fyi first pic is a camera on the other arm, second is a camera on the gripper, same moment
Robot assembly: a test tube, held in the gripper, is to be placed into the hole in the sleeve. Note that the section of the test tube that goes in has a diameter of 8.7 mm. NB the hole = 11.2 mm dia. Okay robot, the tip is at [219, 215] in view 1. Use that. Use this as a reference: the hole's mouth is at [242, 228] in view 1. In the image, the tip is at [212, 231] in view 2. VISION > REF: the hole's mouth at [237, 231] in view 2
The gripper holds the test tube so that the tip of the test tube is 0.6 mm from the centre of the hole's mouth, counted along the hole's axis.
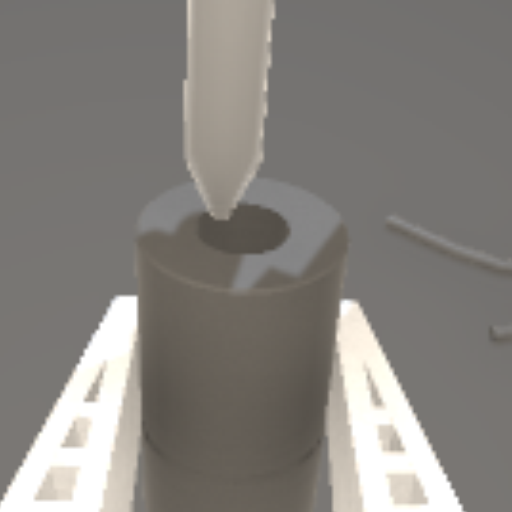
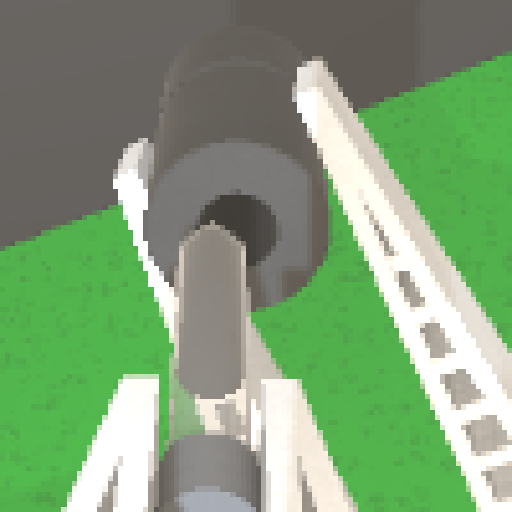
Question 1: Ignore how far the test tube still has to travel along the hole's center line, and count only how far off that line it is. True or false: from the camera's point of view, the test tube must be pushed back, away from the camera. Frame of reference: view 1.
False
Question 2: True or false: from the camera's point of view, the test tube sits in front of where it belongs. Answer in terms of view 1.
False
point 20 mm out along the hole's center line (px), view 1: [250, 66]
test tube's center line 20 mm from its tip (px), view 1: [228, 54]
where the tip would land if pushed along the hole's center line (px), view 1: [219, 219]
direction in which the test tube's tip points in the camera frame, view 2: [-0.02, -0.59, 0.81]
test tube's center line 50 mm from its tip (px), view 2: [209, 450]
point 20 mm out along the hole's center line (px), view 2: [234, 305]
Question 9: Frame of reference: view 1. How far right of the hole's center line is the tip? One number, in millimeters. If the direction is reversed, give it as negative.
-2.7
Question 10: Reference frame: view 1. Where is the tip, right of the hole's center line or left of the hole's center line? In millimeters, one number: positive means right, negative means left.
-2.7
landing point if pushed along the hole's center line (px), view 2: [212, 229]
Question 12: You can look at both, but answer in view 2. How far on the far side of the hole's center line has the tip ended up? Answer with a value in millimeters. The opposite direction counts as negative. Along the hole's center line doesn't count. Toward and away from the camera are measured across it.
-0.2
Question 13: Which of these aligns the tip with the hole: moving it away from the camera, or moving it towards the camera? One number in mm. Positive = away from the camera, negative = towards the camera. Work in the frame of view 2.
0.2
